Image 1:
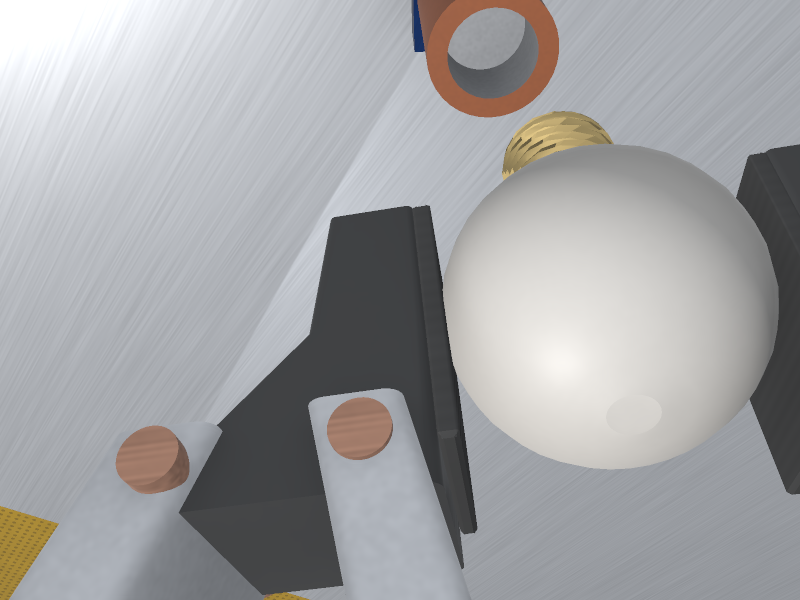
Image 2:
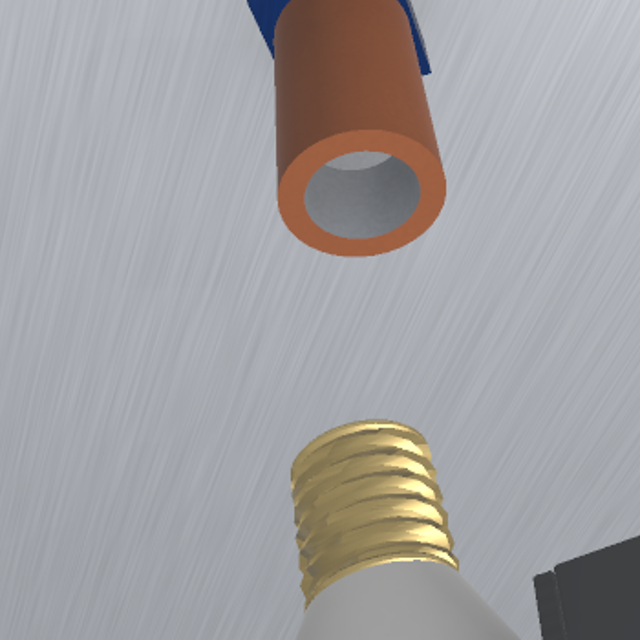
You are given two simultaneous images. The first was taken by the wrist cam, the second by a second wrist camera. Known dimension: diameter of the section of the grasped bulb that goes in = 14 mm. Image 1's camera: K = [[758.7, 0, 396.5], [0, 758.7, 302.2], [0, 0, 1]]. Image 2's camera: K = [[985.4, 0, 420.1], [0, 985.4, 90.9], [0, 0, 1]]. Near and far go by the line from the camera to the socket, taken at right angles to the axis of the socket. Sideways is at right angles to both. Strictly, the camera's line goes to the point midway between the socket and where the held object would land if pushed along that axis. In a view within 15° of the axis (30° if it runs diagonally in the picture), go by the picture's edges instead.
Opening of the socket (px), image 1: (492, 54)
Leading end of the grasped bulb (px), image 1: (557, 162)
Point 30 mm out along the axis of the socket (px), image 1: (521, 131)
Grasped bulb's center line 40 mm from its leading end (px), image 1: (619, 369)
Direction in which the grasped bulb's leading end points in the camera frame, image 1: [0.05, -0.57, 0.82]
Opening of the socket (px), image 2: (362, 196)
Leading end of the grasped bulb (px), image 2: (359, 460)
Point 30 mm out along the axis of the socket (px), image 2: (387, 391)
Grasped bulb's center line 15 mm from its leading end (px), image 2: (388, 616)
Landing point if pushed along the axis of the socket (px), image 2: (335, 199)
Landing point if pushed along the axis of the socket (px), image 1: (513, 59)
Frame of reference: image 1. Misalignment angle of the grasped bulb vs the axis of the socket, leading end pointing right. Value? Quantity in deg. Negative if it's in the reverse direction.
2.8
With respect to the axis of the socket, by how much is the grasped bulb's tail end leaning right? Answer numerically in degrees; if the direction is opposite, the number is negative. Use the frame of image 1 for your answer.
-2.8
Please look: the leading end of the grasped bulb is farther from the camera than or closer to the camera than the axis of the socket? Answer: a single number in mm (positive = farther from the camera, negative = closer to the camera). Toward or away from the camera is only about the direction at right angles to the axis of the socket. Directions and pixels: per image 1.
2.2
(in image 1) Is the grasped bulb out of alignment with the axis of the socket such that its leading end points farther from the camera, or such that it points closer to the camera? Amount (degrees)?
Farther, 3.6 deg
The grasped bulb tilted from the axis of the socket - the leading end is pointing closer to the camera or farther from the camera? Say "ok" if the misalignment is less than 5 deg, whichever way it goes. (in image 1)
ok
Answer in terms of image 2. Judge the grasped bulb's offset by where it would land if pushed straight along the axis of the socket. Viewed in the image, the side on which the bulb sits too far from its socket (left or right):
Left
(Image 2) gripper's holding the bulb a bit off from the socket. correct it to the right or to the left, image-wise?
to the right
